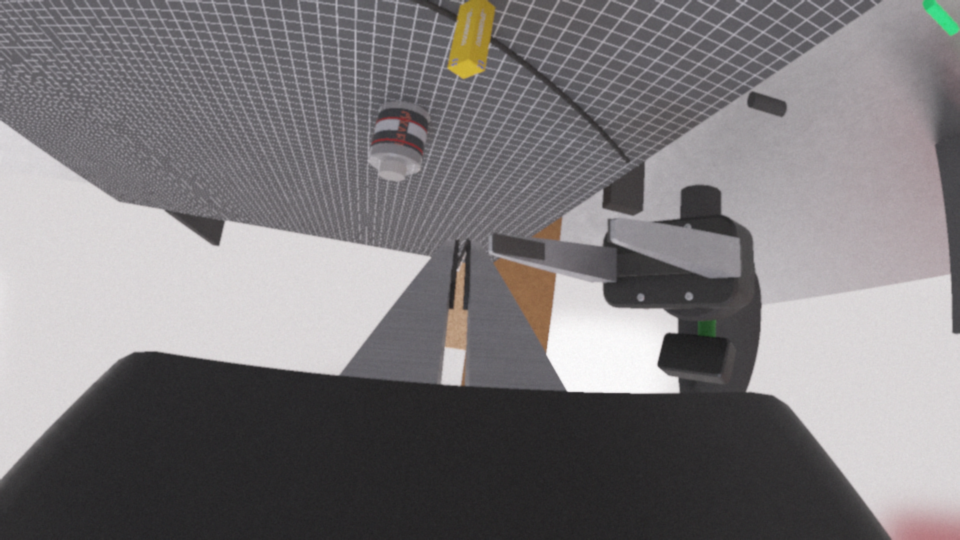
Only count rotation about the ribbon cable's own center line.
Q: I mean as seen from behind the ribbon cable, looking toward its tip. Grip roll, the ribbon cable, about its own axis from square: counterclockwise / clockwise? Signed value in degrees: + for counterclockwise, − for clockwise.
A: -18
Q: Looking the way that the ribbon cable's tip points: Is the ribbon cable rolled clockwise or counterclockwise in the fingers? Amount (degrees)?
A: 18 degrees clockwise
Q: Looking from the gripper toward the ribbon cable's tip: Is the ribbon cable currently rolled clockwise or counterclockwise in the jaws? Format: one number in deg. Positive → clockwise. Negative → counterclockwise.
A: 18
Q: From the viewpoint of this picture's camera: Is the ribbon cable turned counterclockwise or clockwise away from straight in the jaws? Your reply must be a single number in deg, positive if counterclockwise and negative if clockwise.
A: -18
